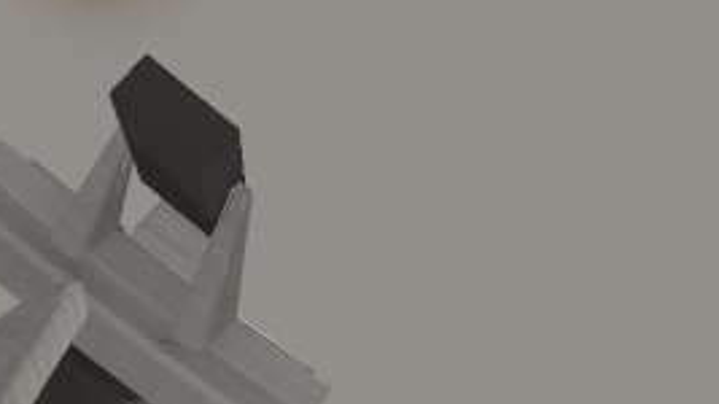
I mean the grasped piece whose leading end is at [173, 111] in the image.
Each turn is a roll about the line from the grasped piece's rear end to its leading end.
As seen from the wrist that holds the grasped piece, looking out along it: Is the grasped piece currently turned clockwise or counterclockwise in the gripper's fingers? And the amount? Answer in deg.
Counterclockwise, 2.8°
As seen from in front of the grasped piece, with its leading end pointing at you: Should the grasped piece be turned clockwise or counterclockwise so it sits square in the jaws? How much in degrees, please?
Counterclockwise, 2.8°
